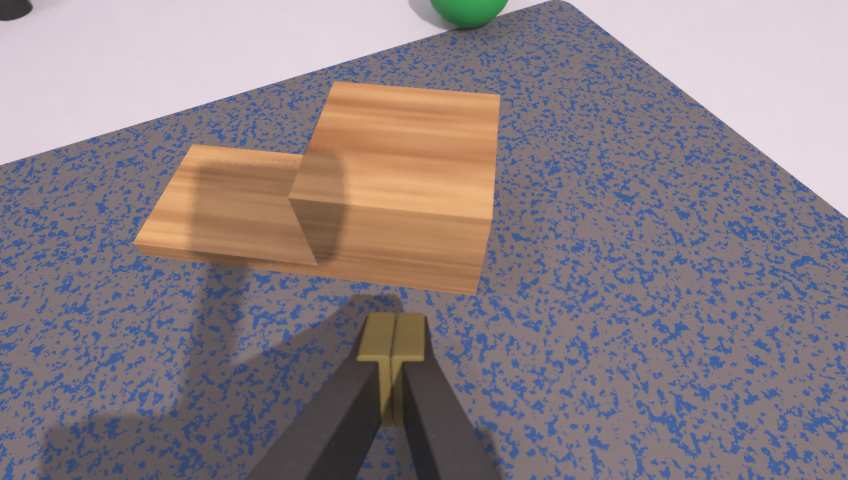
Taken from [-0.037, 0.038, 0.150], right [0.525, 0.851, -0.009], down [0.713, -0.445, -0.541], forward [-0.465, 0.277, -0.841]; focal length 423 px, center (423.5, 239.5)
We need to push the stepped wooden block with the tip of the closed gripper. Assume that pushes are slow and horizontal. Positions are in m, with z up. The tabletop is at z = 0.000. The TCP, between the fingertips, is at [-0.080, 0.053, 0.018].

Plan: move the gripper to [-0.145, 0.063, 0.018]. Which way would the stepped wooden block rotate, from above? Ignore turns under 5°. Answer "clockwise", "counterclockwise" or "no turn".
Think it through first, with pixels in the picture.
The push goes from [397, 344] to [338, 197].
In the picture, it goes mostly up.
The center of mass is at [374, 194]. Projected to the push's height, it's at [375, 199].
The push's line passes left of the center of mass.
Pushing up, left of the center of mass, turns it clockwise.
Answer: clockwise
